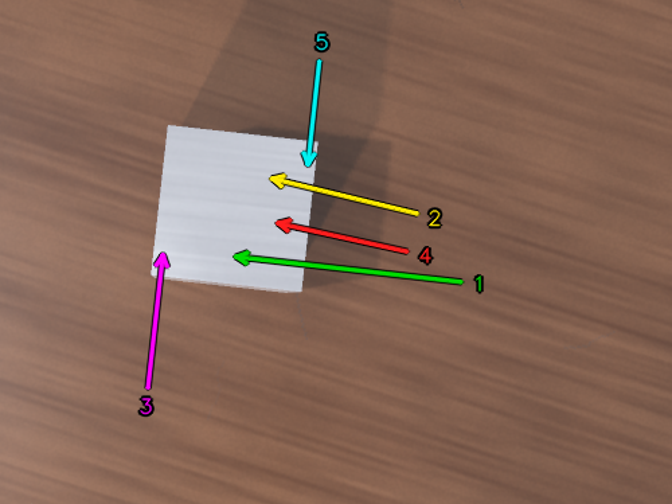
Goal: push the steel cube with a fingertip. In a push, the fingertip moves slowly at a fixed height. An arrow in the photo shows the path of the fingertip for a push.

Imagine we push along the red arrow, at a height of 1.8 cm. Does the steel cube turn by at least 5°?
No.

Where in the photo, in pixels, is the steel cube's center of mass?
(230, 214)

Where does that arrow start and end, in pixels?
From (406, 251) to (278, 223)
